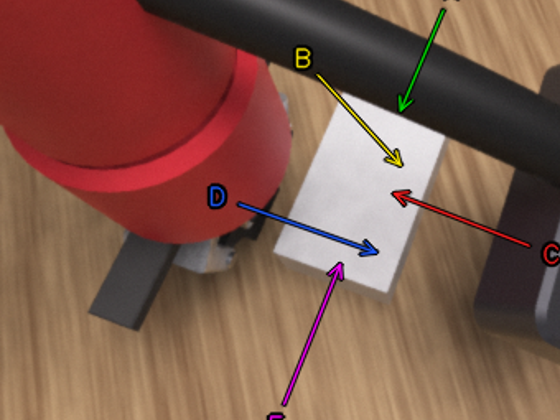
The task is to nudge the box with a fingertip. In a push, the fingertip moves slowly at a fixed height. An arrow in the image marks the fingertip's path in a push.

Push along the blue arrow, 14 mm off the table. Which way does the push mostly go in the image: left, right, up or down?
right

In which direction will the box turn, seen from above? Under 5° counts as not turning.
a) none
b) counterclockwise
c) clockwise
b
